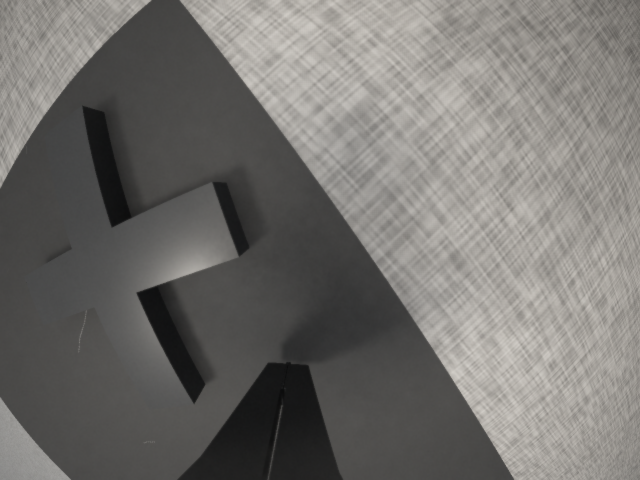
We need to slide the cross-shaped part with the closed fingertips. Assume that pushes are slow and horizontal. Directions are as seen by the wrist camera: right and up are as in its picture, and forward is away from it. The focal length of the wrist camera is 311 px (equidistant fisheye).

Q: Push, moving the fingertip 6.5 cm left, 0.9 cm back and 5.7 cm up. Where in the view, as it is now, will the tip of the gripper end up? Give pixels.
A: [111, 211]

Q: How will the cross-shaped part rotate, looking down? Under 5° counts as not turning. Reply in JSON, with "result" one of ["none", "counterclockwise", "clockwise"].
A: {"result": "counterclockwise"}

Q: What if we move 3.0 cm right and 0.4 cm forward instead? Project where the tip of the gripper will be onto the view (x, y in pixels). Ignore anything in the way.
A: [371, 365]
